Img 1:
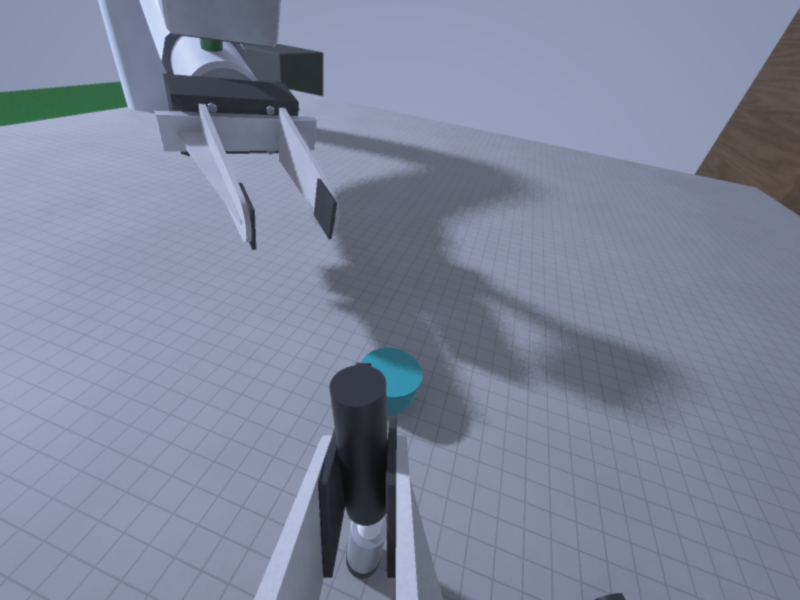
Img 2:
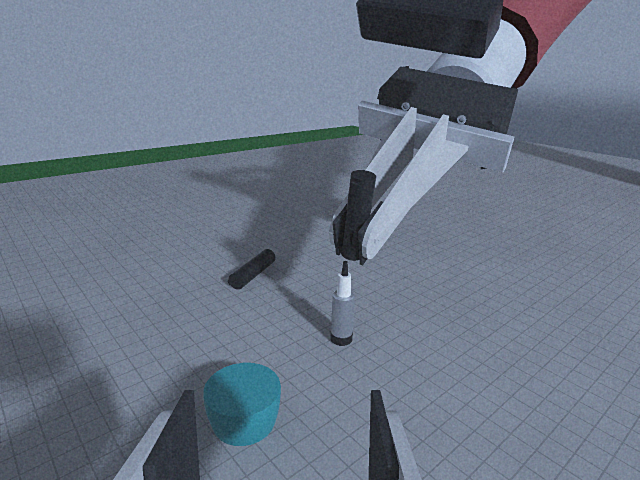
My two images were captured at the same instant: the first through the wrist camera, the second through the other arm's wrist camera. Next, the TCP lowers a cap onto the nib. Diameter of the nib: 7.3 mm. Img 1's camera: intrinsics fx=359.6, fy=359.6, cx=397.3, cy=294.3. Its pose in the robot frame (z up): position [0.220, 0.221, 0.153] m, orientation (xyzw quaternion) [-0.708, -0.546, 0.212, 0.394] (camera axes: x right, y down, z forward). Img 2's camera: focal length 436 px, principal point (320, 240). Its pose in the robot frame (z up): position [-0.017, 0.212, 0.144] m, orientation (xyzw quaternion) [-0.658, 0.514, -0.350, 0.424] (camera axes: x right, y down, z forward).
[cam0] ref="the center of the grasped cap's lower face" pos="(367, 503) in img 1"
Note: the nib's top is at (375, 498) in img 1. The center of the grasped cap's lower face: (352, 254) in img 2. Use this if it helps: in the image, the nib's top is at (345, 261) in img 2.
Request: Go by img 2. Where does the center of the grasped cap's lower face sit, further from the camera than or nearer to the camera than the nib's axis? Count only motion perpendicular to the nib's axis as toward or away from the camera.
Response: Further
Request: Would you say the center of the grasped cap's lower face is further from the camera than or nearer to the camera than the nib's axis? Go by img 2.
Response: Further
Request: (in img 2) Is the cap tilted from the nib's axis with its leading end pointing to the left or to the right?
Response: Left
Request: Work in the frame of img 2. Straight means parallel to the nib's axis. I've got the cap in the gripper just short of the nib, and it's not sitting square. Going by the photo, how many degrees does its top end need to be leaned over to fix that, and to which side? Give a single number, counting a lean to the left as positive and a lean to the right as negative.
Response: 4°
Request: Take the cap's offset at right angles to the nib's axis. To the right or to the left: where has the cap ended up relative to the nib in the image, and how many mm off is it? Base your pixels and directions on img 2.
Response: To the right, 3 mm
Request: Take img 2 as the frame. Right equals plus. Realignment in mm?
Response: -3 mm
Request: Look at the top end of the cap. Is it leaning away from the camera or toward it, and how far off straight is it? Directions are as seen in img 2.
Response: Toward the camera, 9 degrees
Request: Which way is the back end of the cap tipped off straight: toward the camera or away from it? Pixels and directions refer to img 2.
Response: The back end is tipped toward the camera.
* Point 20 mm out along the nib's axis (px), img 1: (382, 461)
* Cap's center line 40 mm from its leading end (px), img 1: (358, 396)
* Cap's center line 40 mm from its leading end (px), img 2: (362, 182)
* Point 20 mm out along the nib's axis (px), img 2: (347, 224)
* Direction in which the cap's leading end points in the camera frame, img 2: [-0.08, 0.84, 0.54]
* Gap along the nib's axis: 4 mm
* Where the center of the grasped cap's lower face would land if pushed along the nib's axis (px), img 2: (352, 260)
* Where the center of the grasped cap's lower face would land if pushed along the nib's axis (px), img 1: (366, 509)
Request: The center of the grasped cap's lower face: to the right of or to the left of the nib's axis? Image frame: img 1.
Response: Left
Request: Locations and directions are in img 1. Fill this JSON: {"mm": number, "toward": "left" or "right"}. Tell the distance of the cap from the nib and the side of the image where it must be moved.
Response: {"mm": 2, "toward": "right"}
